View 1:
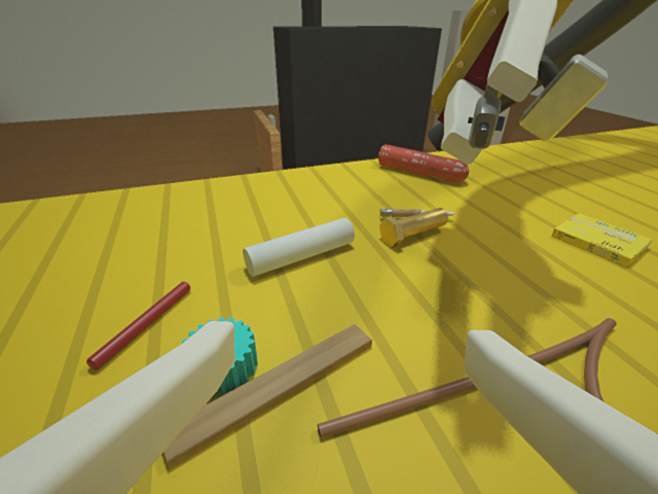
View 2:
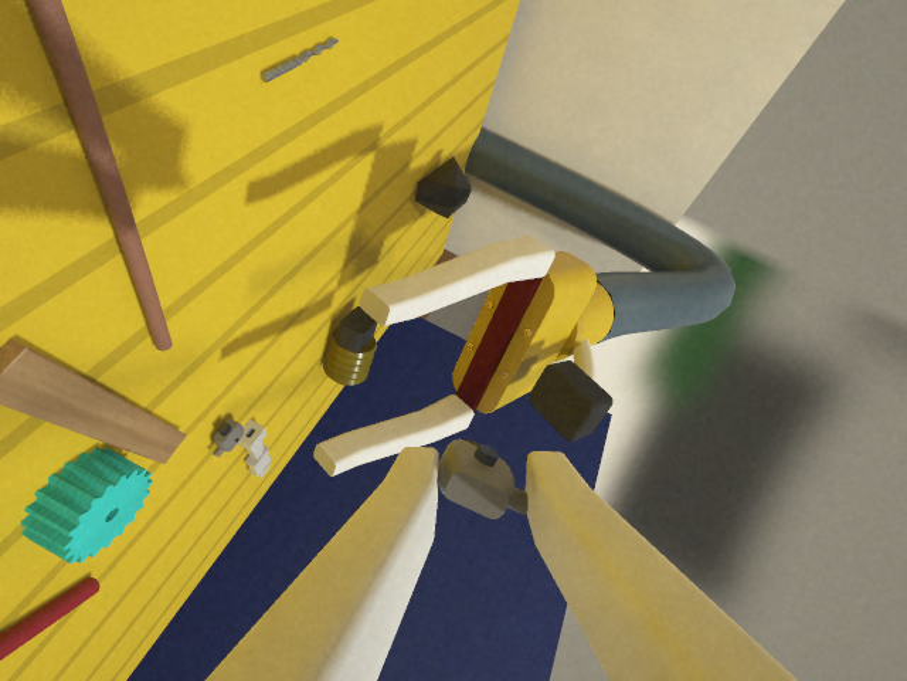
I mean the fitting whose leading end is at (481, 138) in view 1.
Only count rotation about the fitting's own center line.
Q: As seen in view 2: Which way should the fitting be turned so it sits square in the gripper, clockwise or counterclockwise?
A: Counterclockwise
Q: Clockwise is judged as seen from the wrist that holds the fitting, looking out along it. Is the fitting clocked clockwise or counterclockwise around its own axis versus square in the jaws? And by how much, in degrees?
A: Clockwise, 24.3 degrees
